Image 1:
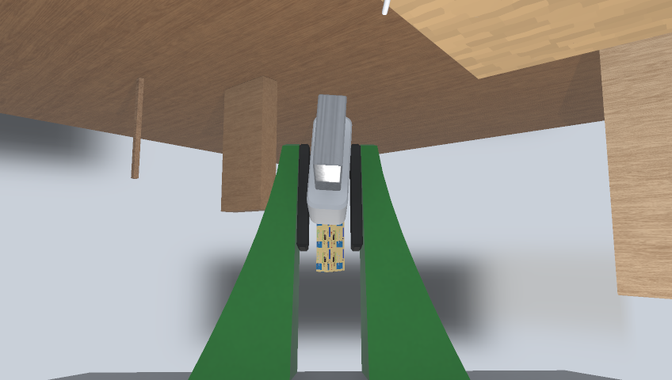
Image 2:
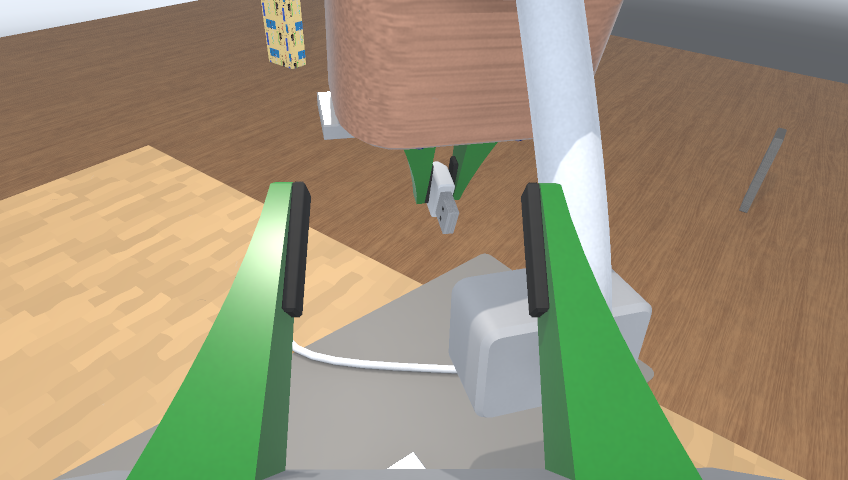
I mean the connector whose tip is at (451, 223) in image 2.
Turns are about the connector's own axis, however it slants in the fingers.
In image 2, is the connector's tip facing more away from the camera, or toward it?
toward
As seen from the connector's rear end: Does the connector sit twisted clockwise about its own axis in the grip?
no
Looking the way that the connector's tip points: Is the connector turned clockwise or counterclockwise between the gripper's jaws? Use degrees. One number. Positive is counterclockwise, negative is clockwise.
4
